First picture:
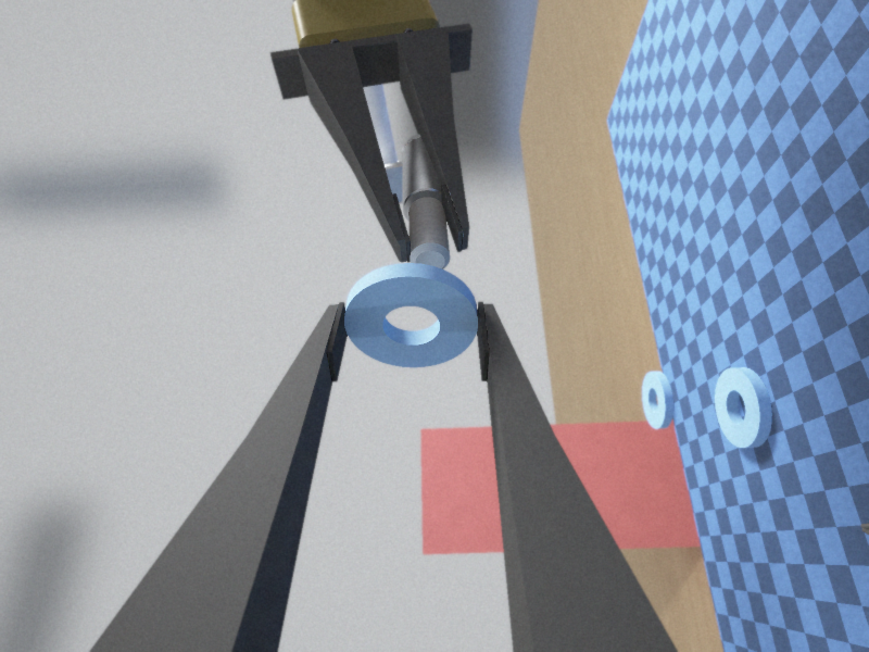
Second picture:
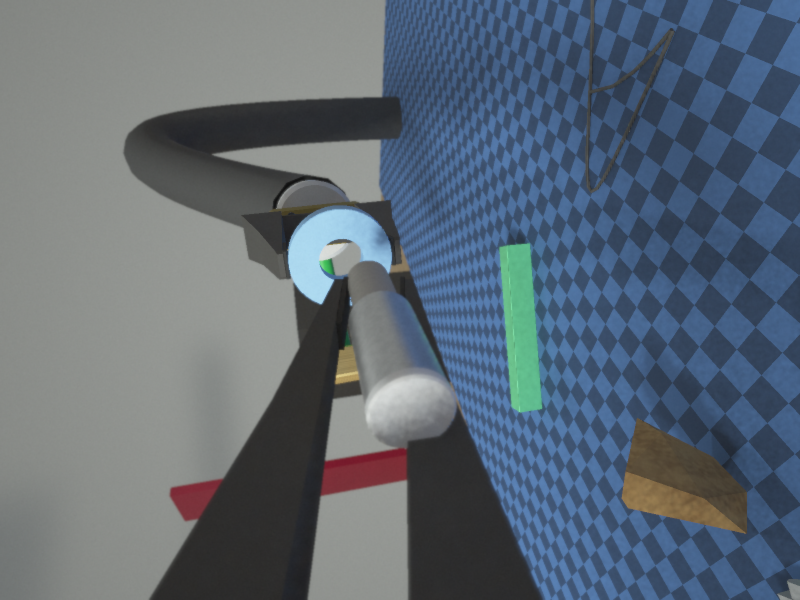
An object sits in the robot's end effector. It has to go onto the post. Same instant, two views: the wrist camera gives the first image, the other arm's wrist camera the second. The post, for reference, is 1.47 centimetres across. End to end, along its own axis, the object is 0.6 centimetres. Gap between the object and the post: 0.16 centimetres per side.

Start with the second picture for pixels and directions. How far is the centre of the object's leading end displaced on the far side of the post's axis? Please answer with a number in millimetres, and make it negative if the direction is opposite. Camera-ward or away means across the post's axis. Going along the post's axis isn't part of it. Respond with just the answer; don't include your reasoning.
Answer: 2
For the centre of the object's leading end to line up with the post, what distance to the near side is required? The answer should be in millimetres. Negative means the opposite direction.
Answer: 2
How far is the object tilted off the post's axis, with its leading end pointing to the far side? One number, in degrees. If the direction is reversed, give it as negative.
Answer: -1
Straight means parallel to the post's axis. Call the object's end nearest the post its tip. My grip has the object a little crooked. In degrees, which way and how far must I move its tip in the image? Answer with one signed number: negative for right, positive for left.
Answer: 3°
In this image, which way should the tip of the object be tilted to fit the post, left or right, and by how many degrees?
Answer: Left, 3 degrees
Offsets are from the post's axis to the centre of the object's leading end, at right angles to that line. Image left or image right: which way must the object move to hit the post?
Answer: Image right
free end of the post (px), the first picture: (430, 262)
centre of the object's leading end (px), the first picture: (412, 312)
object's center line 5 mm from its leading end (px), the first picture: (411, 323)
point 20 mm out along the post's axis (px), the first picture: (432, 302)
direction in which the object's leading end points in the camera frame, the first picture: [0.00, -0.74, 0.68]
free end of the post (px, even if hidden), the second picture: (367, 277)
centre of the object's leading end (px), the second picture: (341, 260)
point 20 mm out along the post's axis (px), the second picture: (360, 257)
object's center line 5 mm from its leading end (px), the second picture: (340, 256)
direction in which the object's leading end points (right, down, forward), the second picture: [0.24, 0.41, -0.88]
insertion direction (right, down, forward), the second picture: [0.19, 0.43, -0.88]
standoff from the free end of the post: 27 mm
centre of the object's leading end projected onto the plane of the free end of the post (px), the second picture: (348, 287)
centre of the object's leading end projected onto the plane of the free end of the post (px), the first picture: (410, 256)
